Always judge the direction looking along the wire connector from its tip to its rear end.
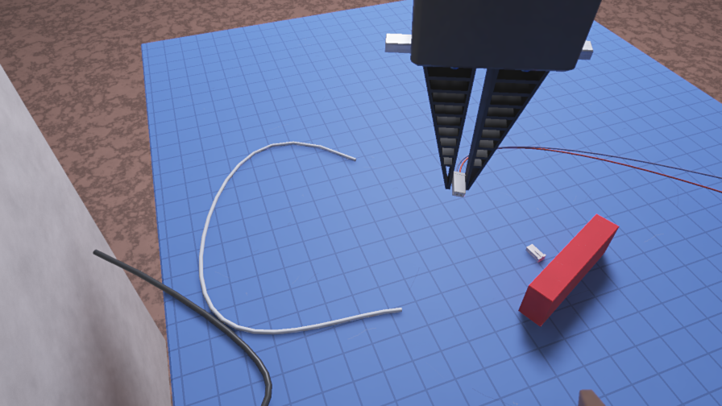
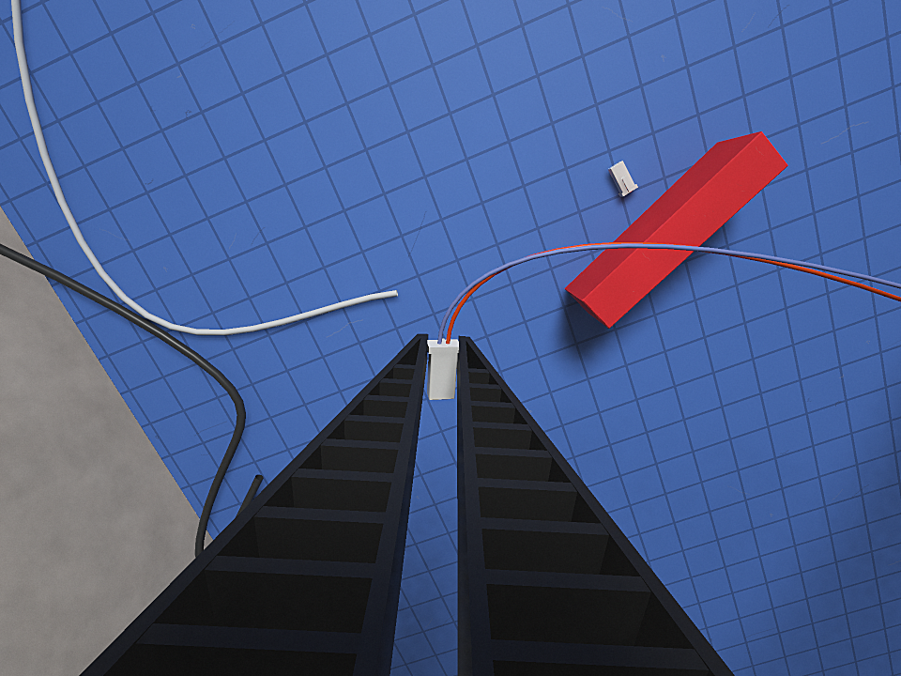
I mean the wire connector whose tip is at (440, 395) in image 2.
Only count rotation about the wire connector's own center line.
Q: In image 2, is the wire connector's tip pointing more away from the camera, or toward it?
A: Away
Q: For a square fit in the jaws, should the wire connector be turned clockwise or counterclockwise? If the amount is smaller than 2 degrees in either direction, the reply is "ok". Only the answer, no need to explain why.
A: Counterclockwise
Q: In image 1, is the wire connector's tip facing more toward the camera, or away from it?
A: Toward
